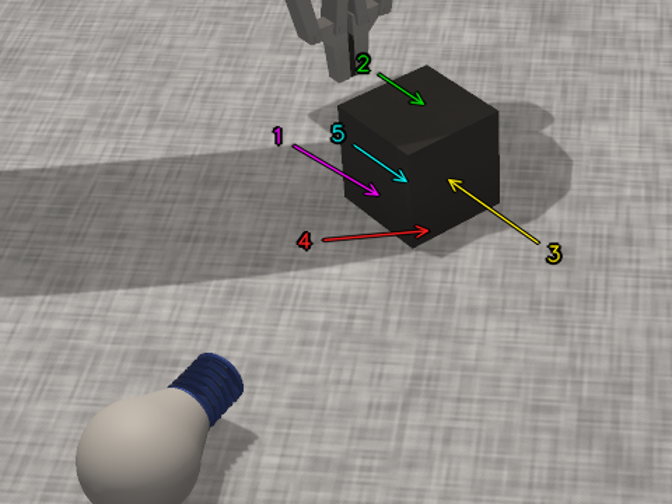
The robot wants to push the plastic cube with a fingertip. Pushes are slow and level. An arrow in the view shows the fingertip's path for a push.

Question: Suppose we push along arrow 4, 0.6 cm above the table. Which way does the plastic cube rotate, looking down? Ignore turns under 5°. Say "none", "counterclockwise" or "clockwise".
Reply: counterclockwise
